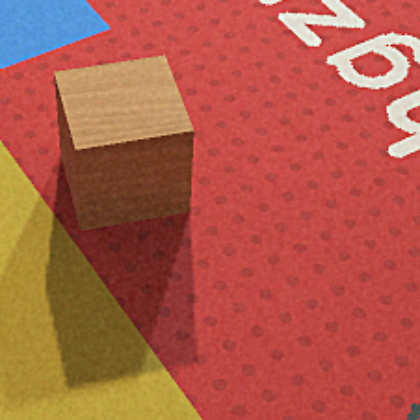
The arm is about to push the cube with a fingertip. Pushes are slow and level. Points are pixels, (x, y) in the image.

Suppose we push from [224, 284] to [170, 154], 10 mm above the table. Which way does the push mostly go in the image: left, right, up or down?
up

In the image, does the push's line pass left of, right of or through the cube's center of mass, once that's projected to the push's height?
Right of it

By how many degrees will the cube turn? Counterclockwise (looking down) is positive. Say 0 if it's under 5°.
45
